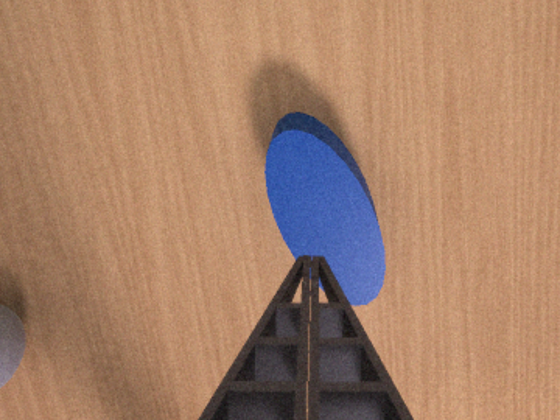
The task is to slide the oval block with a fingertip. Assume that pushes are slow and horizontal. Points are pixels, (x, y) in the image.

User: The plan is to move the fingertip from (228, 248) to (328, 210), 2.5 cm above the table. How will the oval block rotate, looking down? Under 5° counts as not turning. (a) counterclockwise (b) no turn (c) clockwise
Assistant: b
